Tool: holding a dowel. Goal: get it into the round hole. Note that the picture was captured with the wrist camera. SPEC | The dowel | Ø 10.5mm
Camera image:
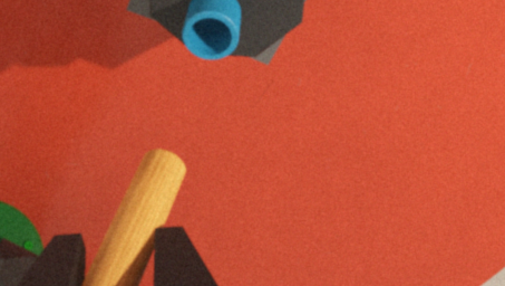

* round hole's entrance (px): [210, 36]
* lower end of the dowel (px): [165, 162]
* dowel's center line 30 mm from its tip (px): [119, 266]
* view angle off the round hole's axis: 30°
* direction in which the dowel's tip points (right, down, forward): [0.26, -0.75, 0.61]
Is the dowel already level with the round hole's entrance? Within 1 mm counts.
no
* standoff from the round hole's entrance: 44 mm
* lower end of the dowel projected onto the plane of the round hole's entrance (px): [188, 60]
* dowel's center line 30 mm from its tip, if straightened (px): [144, 265]
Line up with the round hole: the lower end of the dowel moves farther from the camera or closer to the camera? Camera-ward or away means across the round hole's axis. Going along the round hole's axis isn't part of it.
closer
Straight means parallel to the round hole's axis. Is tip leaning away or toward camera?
toward
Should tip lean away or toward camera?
away
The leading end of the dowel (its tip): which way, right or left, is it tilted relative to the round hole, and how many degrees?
Right, 10°
